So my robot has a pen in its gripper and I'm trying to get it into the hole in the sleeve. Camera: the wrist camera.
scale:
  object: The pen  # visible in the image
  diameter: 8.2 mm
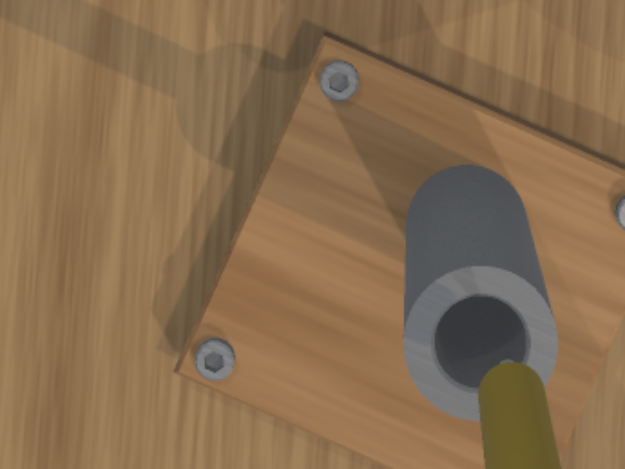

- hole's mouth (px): [480, 343]
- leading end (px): [506, 360]
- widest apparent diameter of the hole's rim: 93 px
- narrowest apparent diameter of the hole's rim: 92 px
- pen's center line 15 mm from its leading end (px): [514, 411]
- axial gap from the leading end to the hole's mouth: 4 mm
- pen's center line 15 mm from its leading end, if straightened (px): [514, 410]
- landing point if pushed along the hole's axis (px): [504, 349]
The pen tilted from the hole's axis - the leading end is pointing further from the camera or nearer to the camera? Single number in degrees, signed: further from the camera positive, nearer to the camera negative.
0
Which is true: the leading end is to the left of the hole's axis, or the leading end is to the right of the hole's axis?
right
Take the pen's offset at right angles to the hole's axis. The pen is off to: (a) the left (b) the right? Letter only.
b
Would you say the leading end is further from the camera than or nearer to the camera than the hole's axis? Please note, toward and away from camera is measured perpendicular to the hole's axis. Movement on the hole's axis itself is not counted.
further
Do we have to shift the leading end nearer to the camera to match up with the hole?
yes
